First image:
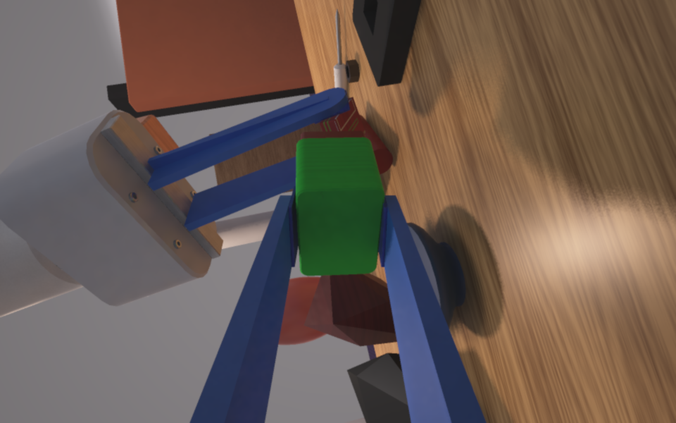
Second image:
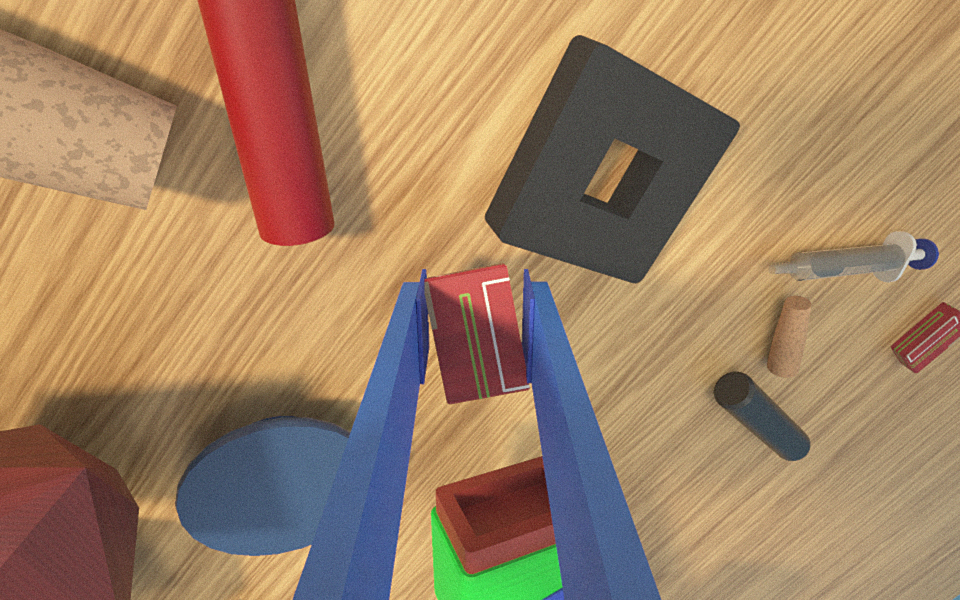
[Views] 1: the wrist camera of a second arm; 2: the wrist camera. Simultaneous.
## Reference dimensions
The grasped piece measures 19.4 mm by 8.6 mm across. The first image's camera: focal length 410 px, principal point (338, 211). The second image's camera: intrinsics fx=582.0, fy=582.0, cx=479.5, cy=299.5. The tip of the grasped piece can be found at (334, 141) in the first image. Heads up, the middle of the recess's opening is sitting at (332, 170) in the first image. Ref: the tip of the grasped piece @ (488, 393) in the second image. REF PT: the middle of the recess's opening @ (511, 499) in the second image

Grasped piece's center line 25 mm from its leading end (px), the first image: (349, 119)
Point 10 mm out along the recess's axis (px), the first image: (330, 157)
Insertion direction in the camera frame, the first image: [0.07, 0.63, -0.77]
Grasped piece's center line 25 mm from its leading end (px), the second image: (468, 290)
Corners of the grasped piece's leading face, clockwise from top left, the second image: (452, 396), (525, 382), (527, 390), (450, 404)
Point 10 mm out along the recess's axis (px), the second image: (512, 468)
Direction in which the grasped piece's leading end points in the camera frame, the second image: [0.19, 0.98, 0.10]
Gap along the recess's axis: 32.0 mm
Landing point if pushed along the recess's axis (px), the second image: (488, 497)
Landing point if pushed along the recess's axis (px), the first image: (339, 181)
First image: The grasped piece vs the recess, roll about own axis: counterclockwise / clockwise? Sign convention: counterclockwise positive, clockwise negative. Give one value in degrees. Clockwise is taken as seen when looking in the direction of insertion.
-23
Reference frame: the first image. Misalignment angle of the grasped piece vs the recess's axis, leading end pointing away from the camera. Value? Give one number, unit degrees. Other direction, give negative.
-5
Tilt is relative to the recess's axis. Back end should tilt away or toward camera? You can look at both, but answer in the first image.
toward
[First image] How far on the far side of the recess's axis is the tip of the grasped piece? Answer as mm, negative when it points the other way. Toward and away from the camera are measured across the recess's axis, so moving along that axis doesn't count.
5.5
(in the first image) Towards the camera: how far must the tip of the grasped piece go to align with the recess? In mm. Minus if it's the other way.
5.5
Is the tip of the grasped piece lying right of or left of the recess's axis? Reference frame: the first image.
Right
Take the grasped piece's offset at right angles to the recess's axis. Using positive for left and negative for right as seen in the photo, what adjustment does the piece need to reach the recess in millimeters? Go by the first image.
+2.4 mm
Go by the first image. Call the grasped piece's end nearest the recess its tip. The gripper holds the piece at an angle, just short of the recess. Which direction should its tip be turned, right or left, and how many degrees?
Right, 21 degrees
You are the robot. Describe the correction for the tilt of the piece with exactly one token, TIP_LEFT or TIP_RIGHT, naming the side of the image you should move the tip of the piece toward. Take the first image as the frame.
TIP_RIGHT
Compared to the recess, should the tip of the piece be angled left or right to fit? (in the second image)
Left.
